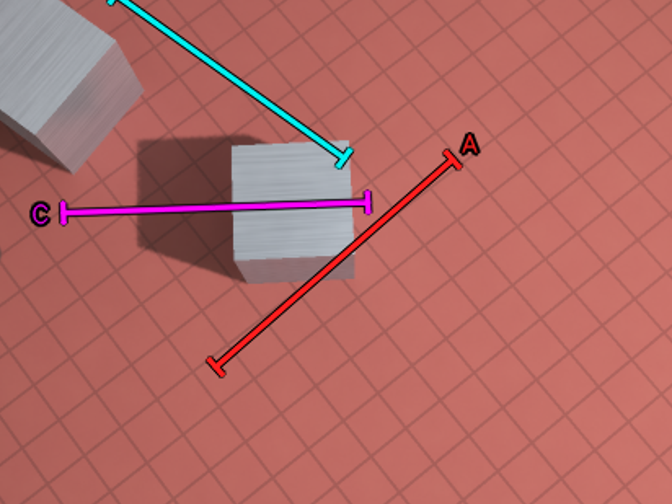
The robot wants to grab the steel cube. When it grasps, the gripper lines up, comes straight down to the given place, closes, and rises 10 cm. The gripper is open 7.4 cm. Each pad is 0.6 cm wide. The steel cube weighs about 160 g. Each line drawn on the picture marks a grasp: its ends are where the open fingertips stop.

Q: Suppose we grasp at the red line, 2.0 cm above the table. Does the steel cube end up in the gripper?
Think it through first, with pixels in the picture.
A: Open fingertips: (215, 366) and (452, 159)
Way in: clear.
The fingers overlap it by 0.7 cm from their tips.
They meet a corner or a slope.
That's too steep for friction to hold.
Answer: No.
